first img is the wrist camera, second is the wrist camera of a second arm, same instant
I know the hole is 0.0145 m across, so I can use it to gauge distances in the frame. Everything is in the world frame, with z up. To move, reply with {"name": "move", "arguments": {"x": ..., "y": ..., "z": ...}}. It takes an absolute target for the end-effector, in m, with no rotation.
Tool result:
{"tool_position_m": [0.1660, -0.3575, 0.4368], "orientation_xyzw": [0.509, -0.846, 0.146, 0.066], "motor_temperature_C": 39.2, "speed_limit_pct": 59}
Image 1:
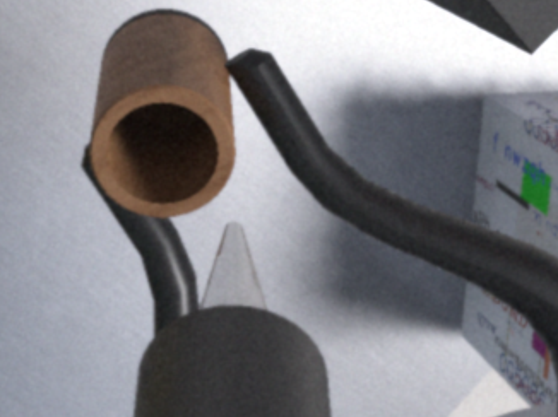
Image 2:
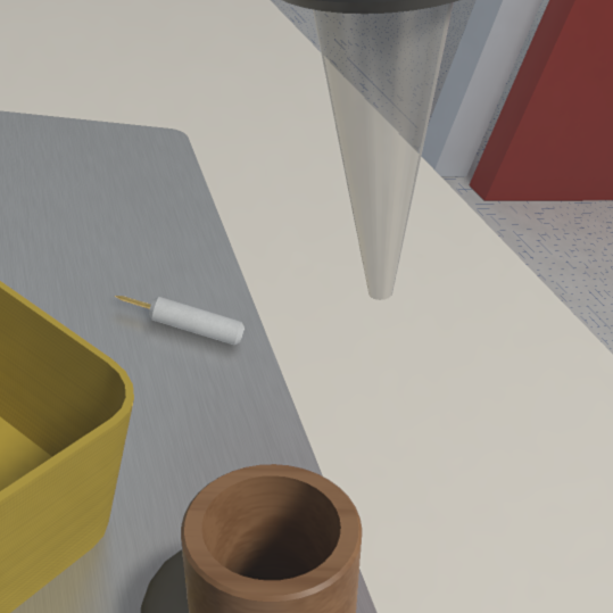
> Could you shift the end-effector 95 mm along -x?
{"name": "move", "arguments": {"x": 0.0710, "y": -0.3575, "z": 0.4368}}
